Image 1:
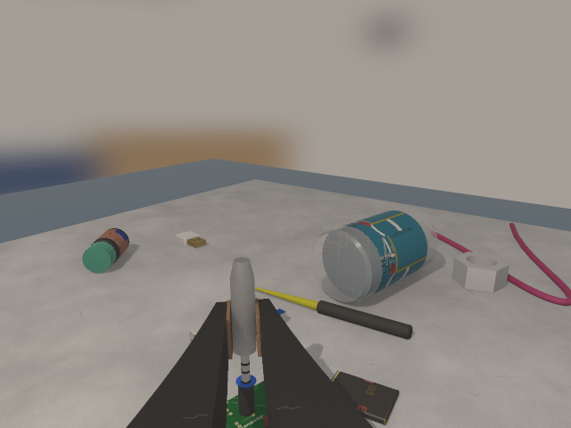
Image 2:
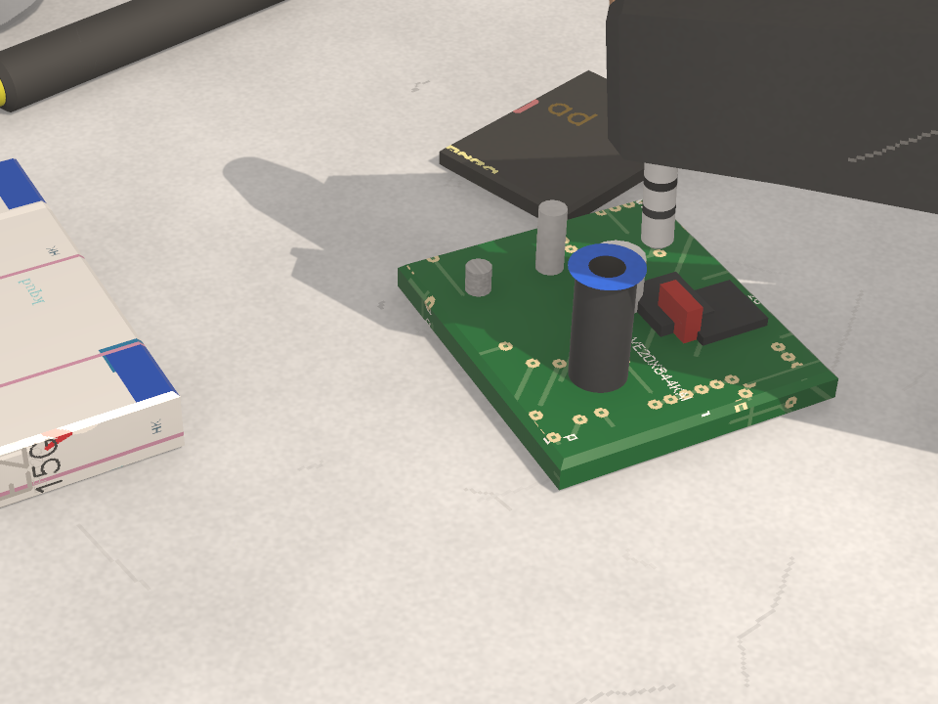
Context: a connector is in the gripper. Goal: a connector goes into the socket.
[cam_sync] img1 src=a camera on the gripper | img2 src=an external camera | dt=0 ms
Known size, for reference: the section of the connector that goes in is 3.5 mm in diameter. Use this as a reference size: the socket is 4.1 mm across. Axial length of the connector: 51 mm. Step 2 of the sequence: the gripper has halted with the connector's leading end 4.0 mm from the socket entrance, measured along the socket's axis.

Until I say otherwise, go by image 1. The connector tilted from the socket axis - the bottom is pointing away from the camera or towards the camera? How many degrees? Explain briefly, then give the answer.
Bottom at (245, 380)
50 mm back along its center line: (241, 263)
If it were straight, that would be at (244, 265)
The difference has a component of 2.3 px away from the camera
At about 1.05 px/mm, that's 2.3 / 1.05 = 2.2 mm
Its rear end leans asin(2.2 / 50) = 3° that way, so its bottom points towards the camera
=> 3° towards
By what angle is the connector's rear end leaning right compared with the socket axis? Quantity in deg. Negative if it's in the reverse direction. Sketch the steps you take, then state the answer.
Bottom at (245, 380)
50 mm back along its center line: (241, 263)
If it were straight, that would be at (244, 265)
The difference has a component of 2.4 px left
At about 2.69 px/mm, that's 2.4 / 2.69 = 0.9 mm
Its rear end leans asin(0.9 / 50) = 1° that way, so its bottom points right
=> -1
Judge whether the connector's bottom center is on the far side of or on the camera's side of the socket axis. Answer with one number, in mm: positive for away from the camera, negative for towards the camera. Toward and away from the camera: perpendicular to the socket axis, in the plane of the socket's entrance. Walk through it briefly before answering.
Image 1: bottom at (245, 380), socket at (246, 380)
Image 2: bottom at (657, 242), socket at (607, 266)
Let g be the gap along the axis, d the offset away from image 1's camera, and s the offset to the right in image 1
s ≈ -0.1 mm
In image 1 it looks 0.1 mm out along the axis: 0.8 g + 0.6 d = 0.1
In image 2 it looks 5.1 mm across the axis (right is positive): -1.0 d + 0.06 s = 5.1
Solving: g = 4.0 mm, d = -5.1 mm
=> -5.1
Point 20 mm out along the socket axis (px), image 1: (245, 338)
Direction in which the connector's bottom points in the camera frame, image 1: [0.01, 0.97, 0.24]
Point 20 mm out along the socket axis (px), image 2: (621, 108)
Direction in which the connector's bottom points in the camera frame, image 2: [0.02, 0.77, 0.63]
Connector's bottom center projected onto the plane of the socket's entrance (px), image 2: (654, 272)
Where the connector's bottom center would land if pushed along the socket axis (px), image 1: (246, 389)
